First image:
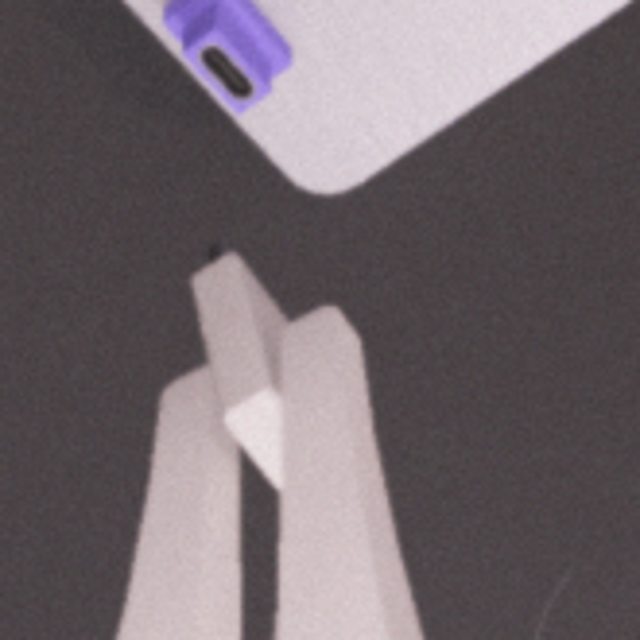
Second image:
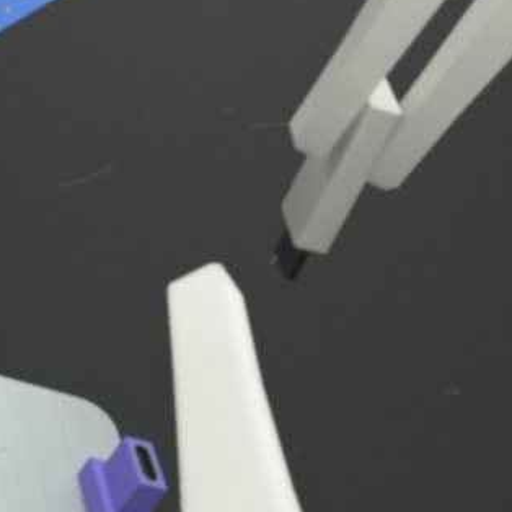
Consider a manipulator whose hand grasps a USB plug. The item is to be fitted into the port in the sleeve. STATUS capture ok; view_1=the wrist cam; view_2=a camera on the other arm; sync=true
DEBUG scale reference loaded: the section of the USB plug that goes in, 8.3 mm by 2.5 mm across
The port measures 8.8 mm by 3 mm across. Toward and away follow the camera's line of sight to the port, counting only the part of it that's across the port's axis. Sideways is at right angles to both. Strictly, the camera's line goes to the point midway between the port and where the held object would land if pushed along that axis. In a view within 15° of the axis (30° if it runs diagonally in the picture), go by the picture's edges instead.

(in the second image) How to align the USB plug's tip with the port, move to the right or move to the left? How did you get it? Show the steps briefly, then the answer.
Tip at (284, 265), port at (145, 462)
Gap along the axis ≈ 45.2 mm
Pushed straight in, it lands at (138, 458)
Its miss has a component of 8.4 px to the left
Scale that way ≈ 5.81 px/mm
Offset = 8.4 / 5.81 = 1.4 mm
=> Right
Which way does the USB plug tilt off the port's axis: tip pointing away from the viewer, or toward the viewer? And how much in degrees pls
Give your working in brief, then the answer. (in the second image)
If it were straight, the USB plug would be seen about 67° from end-on
It's seen about 60° from end-on
Its tail end leans 67 - 60 = 7° toward the viewer, so its tip points away from the viewer
=> 7 degrees away
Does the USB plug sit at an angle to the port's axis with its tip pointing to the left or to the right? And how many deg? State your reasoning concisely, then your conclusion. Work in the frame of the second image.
Tip at (284, 265)
30 mm back along its center line: (368, 108)
If it were straight, that would be at (396, 116)
The difference has a component of 27.7 px to the left
At about 6.78 px/mm, that's 27.7 / 6.78 = 4.1 mm
Its tail end leans asin(4.1 / 30) = 8° that way, so its tip points to the right
=> 8 degrees right
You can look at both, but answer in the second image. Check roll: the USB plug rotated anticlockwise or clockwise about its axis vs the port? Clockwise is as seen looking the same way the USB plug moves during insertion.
Clockwise
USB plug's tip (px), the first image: (234, 272)
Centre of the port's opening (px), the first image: (227, 73)
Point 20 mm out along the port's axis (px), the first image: (224, 152)
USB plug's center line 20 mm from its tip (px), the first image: (259, 368)
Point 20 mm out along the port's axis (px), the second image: (207, 382)
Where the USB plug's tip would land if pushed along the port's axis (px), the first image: (238, 71)
